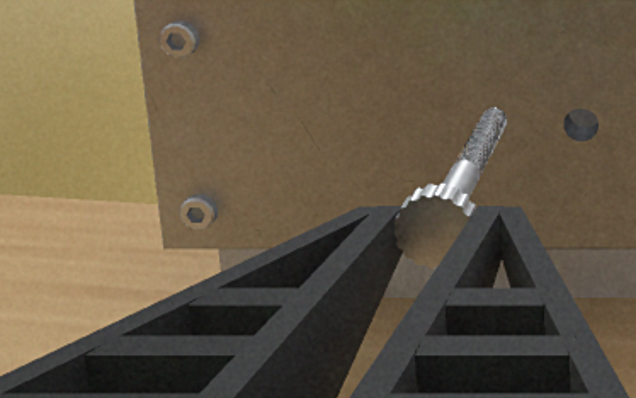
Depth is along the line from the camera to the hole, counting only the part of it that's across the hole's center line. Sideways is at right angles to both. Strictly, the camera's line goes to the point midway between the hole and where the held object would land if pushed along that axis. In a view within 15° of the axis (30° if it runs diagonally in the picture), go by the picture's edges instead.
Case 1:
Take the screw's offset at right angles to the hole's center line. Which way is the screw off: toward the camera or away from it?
Toward the camera, 1.3 mm.
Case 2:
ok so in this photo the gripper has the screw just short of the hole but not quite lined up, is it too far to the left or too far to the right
too far to the left
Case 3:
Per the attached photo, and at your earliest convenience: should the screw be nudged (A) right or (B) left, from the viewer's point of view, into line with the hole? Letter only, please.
A
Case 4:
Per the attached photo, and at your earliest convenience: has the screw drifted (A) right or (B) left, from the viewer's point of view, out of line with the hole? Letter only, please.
B
